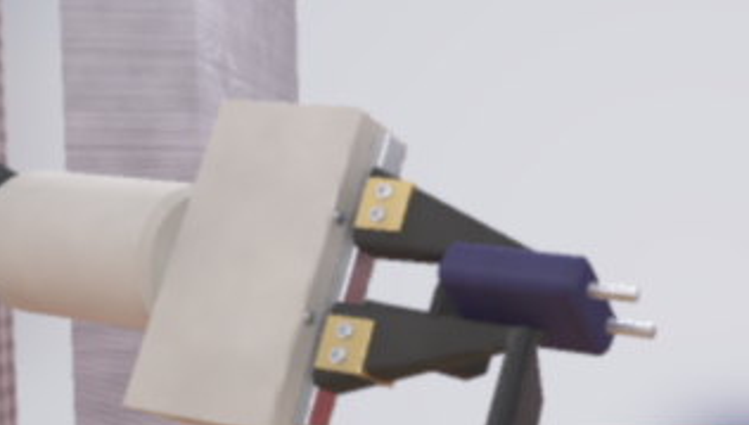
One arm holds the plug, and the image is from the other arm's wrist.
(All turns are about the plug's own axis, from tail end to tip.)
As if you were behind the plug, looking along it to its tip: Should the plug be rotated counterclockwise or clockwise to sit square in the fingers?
Clockwise

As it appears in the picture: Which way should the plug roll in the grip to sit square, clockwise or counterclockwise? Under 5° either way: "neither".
Counterclockwise
